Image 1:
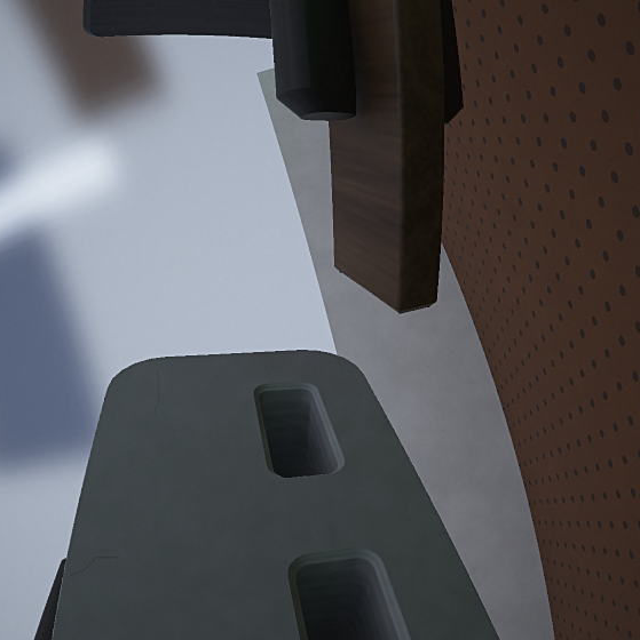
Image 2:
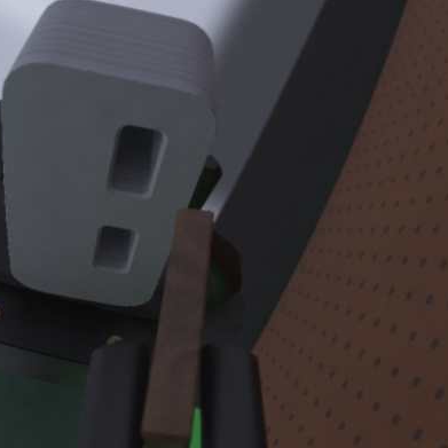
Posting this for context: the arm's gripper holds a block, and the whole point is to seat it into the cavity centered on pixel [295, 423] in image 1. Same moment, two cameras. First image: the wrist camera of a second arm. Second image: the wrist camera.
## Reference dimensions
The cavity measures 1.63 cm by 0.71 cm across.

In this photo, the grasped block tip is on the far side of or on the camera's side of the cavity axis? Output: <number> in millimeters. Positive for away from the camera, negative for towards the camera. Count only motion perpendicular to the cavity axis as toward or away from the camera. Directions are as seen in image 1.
5.9
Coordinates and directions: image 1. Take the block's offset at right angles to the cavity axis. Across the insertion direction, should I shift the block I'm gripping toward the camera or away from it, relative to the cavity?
I should shift it toward the camera.
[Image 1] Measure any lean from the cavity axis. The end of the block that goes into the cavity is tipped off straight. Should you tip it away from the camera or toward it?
toward
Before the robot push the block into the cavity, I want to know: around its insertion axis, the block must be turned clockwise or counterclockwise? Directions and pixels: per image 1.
Clockwise
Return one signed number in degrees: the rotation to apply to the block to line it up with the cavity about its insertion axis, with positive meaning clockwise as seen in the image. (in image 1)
12.0
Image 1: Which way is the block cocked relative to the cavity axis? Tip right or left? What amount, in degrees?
4.9° right
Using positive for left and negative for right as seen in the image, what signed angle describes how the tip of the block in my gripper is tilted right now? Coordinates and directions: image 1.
-4.9°
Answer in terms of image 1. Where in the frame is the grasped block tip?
(381, 288)
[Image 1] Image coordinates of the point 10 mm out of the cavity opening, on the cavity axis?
(299, 349)
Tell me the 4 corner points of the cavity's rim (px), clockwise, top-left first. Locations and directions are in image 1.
(257, 387), (310, 383), (341, 467), (275, 474)
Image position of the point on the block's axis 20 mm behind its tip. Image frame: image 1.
(380, 105)
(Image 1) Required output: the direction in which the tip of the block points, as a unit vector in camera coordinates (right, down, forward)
[0.08, 0.87, 0.49]
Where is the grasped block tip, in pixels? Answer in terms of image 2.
(194, 236)
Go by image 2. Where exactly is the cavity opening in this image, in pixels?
(135, 165)
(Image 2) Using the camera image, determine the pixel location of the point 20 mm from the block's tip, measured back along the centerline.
(178, 362)
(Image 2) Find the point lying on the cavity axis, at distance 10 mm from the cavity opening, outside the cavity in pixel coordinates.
(129, 209)
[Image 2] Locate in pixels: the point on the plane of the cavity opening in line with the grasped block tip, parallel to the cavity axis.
(194, 163)
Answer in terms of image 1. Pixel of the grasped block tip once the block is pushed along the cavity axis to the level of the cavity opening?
(366, 402)
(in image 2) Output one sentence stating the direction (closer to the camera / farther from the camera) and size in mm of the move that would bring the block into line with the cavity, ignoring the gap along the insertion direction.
Move it 1.5 mm farther from the camera.
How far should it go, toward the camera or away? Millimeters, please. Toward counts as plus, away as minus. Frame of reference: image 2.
-1.5 mm
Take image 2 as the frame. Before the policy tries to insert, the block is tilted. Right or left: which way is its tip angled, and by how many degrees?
Right, 5.2 degrees
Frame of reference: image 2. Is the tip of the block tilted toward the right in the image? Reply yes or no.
yes
